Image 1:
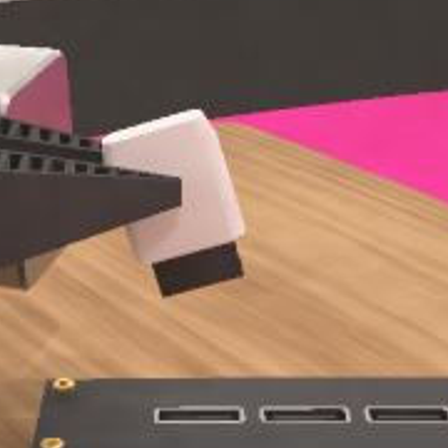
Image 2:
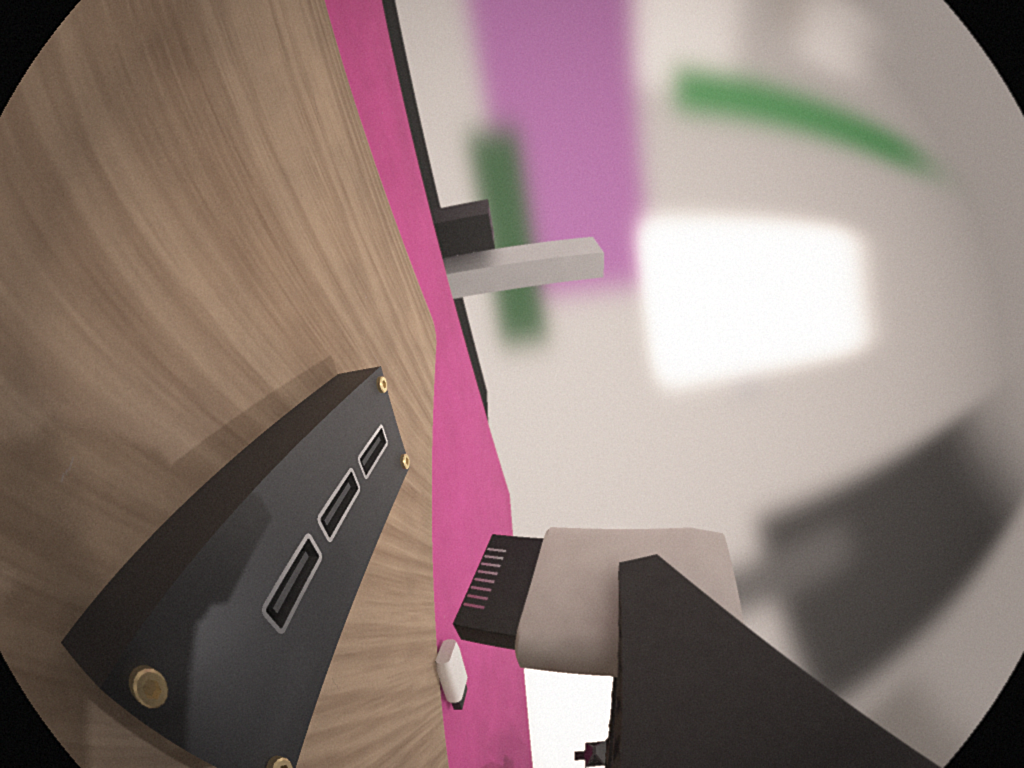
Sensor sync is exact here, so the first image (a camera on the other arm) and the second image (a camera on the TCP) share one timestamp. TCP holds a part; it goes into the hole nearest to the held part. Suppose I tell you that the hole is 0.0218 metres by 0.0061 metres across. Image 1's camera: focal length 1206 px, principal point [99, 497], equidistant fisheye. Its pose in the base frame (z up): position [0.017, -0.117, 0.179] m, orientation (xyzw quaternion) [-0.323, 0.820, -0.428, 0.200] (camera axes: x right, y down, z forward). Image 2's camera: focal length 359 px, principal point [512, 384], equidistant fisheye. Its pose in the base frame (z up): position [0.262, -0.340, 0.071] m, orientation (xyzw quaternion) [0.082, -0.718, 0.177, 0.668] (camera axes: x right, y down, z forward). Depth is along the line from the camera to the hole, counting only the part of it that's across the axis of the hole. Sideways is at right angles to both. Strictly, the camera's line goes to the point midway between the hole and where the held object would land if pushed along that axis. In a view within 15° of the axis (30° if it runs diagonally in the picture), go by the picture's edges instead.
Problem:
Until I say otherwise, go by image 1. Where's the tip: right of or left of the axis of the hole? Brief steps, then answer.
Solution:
Tip at [203, 283], hole at [199, 415]
Gap along the axis ≈ 38.7 mm
Pushed straight in, it lands at [204, 416]
Its miss has a component of 4.9 px right
Scale that way ≈ 3.75 px/mm
Offset = 4.9 / 3.75 = 1.3 mm
=> Right
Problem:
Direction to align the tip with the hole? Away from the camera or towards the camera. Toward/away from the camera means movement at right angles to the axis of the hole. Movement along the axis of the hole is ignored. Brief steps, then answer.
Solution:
Image 1: tip at [203, 283], hole at [199, 415]
Image 2: tip at [476, 583], hole at [294, 581]
Let g be the gap along the axis, d the offset away from image 1's camera, and s the offset to the right in image 1
s ≈ 1.3 mm
In image 1 it looks 33.2 mm out along the axis: 0.87 g + 0.5 d = 33.2
In image 2 it looks 30.8 mm out along the axis: 0.77 g - 0.49 d + 0.4 s = 30.8
Solving: g = 38.7 mm, d = -1.0 mm
=> Away
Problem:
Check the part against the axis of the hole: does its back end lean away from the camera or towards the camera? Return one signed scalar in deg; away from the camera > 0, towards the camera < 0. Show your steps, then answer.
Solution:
If it were straight, the part would be seen about 66° from end-on
It's seen about 66° from end-on
Its back end leans 66 - 66 = 0°
=> 0
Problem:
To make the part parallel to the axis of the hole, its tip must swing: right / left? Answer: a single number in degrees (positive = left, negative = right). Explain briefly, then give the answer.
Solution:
Tip at [203, 283]
30 mm back along its center line: [168, 175]
If it were straight, that would be at [201, 169]
The difference has a component of 33.2 px left
At about 4.17 px/mm, that's 33.2 / 4.17 = 8.0 mm
Its back end leans asin(8.0 / 30) = 15° that way, so its tip points right
=> +15
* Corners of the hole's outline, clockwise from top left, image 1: [158, 409], [240, 409], [240, 420], [158, 421]
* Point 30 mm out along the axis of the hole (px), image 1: [198, 313]
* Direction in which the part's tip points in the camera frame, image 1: [0.32, 0.79, 0.53]
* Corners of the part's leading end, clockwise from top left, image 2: [491, 533], [496, 551], [459, 640], [451, 624]
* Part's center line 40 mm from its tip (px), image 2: [711, 594]
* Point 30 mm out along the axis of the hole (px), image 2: [427, 588]
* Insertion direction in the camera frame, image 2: [-0.99, 0.14, 0.05]
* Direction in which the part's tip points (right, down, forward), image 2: [-0.96, 0.03, 0.29]
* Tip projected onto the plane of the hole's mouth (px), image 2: [298, 579]
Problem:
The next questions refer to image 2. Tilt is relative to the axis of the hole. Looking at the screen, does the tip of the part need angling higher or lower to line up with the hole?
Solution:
Lower
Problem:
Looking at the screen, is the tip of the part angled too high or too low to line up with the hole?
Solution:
Too high
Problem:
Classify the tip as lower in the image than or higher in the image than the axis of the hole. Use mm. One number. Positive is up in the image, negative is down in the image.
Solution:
+0.5
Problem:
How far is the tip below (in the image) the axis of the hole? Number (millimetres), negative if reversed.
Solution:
-0.5
